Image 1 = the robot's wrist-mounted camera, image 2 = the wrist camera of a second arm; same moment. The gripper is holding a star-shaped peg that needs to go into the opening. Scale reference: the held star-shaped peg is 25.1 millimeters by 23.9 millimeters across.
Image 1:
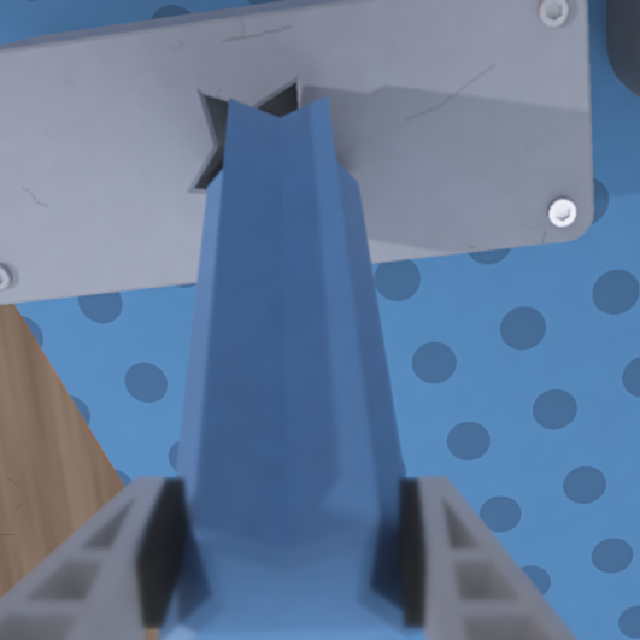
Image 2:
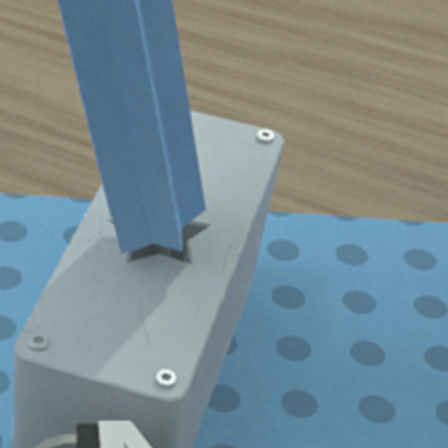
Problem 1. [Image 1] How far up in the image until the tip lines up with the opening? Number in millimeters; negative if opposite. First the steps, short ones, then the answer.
Tip at (282, 158), opening at (260, 155)
Gap along the axis ≈ 5.5 mm
Pushed straight in, it lands at (286, 152)
Its miss has a component of 3.3 px up in the image
Scale that way ≈ 6.08 px/mm
Offset = 3.3 / 6.08 = 0.5 mm
Answer: -0.5
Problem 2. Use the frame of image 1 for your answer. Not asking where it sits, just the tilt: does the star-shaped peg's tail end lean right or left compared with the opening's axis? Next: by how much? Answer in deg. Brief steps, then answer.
Tip at (282, 158)
50 mm back along its center line: (285, 318)
If it were straight, that would be at (227, 234)
The difference has a component of 52.0 px right
At about 8.03 px/mm, that's 52.0 / 8.03 = 6.5 mm
Its tail end leans asin(6.5 / 50) = 7° that way, so its tip points left
Answer: 7 degrees right
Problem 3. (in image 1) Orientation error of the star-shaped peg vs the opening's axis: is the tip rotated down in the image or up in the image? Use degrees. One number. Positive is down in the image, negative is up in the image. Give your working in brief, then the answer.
Tip at (282, 158)
50 mm back along its center line: (285, 318)
If it were straight, that would be at (227, 234)
The difference has a component of 87.4 px down in the image
At about 7.89 px/mm, that's 87.4 / 7.89 = 11.1 mm
Its tail end leans asin(11.1 / 50) = 13° that way, so its tip points up in the image
Answer: -13
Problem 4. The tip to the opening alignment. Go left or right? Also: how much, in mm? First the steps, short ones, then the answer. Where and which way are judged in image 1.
Tip at (282, 158), opening at (260, 155)
Gap along the axis ≈ 5.5 mm
Pushed straight in, it lands at (286, 152)
Its miss has a component of 25.6 px right
Scale that way ≈ 5.86 px/mm
Offset = 25.6 / 5.86 = 4.4 mm
Answer: 4.4 mm left
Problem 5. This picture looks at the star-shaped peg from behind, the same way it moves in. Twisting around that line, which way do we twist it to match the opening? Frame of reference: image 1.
Counterclockwise.
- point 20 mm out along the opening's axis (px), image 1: (241, 179)
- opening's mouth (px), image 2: (159, 233)
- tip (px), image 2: (156, 227)
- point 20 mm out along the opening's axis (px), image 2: (167, 172)
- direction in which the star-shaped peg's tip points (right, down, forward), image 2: [0.22, 0.63, 0.75]
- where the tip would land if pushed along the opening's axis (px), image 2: (154, 243)
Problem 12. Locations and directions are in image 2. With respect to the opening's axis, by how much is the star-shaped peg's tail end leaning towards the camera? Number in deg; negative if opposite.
3
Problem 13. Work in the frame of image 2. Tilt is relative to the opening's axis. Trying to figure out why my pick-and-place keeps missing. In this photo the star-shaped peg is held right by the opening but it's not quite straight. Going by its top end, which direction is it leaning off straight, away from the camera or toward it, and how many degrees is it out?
Toward the camera, 3°
